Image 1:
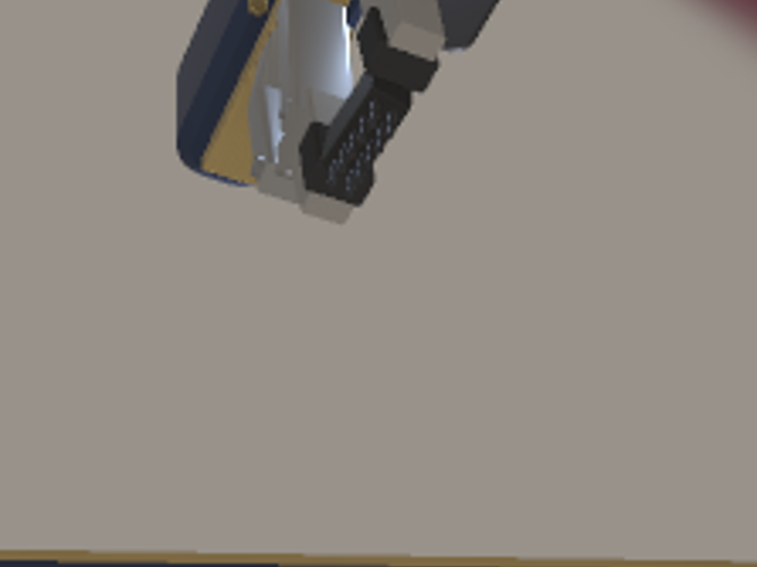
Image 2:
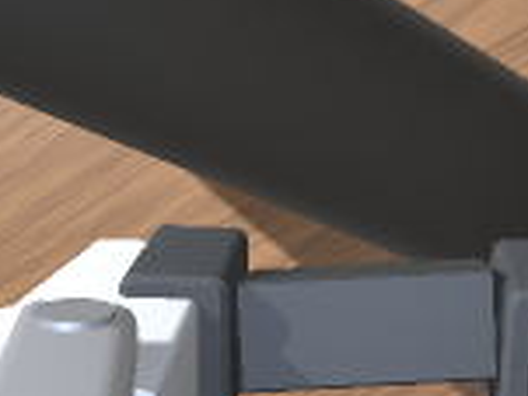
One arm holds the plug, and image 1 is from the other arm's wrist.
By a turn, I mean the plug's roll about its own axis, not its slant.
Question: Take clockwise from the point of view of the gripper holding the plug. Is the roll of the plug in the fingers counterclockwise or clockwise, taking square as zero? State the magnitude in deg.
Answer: 5.2 degrees counterclockwise
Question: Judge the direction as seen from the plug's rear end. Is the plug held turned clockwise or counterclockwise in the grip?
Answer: counterclockwise
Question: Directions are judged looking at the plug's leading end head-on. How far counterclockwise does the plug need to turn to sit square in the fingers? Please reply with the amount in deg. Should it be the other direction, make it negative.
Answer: 5.2
